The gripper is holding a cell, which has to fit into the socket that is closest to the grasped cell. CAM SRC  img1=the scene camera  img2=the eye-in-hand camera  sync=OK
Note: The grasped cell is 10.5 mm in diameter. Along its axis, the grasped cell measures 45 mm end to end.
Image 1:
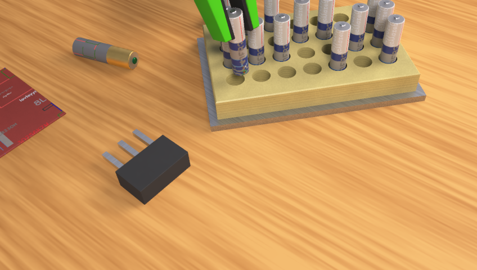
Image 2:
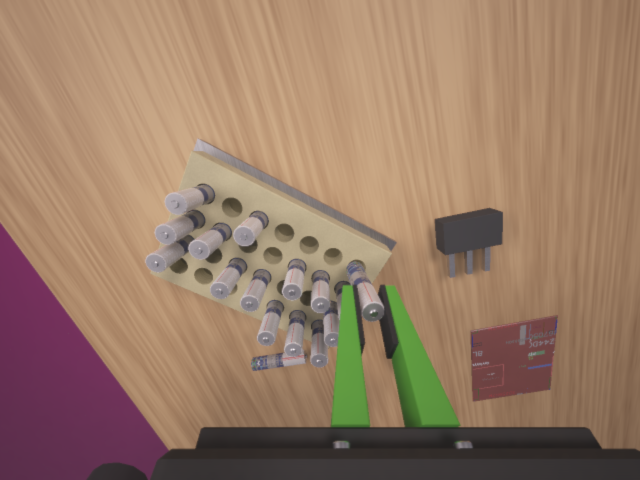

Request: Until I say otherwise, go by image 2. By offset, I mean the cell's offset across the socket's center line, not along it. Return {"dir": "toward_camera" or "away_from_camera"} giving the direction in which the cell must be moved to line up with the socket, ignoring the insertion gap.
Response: {"dir": "away_from_camera"}
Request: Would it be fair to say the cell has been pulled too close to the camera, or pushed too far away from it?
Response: pulled
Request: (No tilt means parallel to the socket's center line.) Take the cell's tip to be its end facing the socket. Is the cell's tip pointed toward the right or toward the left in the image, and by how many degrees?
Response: Toward the left, 3°
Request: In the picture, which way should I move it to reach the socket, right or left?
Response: right
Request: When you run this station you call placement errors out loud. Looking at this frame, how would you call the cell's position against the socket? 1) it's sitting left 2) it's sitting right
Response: 1
